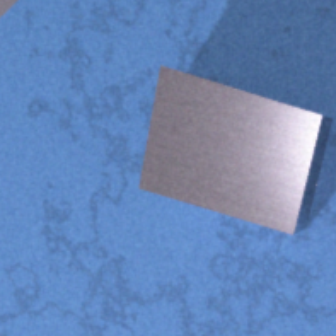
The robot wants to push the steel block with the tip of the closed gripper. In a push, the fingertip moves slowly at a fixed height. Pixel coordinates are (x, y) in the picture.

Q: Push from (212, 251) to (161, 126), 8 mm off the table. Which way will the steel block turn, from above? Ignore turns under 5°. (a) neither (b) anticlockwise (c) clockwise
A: c
